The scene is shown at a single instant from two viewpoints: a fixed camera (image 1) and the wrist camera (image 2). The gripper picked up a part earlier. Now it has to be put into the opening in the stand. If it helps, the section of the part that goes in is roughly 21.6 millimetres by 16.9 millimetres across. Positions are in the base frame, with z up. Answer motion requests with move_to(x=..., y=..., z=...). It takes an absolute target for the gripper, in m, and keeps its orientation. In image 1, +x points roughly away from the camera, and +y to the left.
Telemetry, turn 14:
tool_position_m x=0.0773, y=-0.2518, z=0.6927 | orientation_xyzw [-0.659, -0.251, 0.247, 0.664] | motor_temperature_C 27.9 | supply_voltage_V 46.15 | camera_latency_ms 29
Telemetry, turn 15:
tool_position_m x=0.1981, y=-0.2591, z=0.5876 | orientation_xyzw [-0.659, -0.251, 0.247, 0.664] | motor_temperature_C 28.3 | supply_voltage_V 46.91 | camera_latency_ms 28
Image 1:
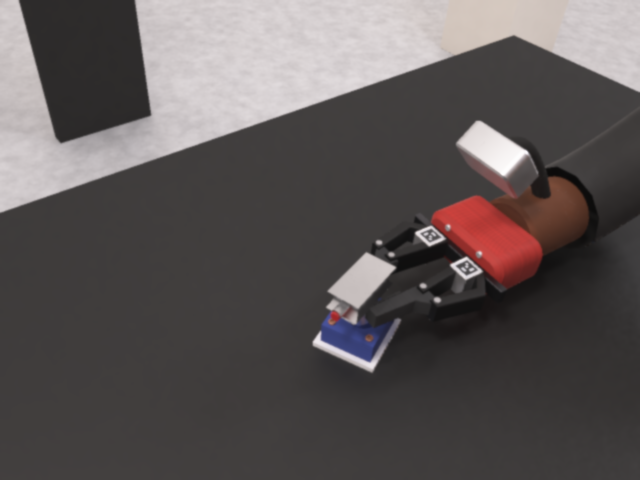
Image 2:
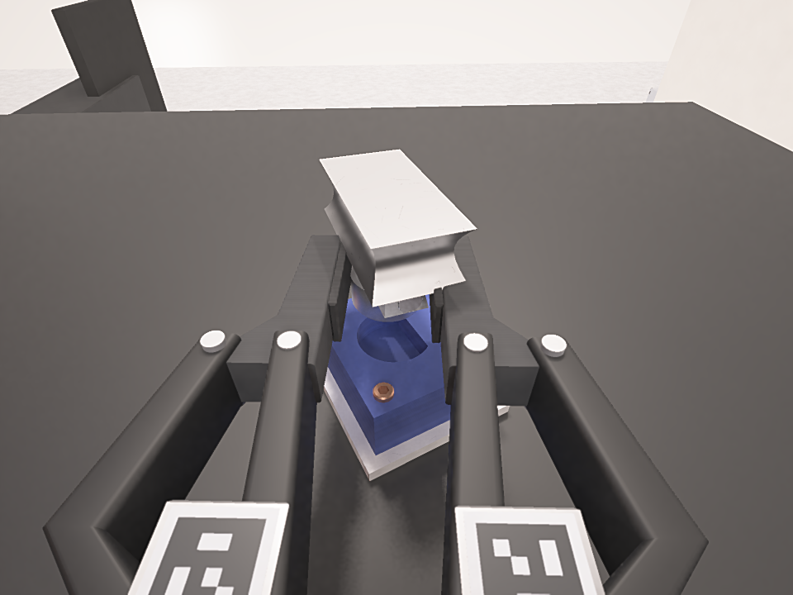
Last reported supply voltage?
46.91 V
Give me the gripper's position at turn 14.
x=0.0773, y=-0.2518, z=0.6927
